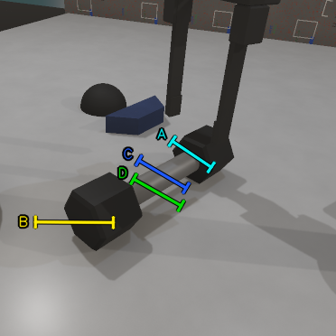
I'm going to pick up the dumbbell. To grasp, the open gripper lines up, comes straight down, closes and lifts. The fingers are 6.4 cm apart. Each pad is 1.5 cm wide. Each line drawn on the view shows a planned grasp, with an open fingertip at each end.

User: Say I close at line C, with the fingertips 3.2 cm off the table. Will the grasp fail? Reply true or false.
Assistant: true
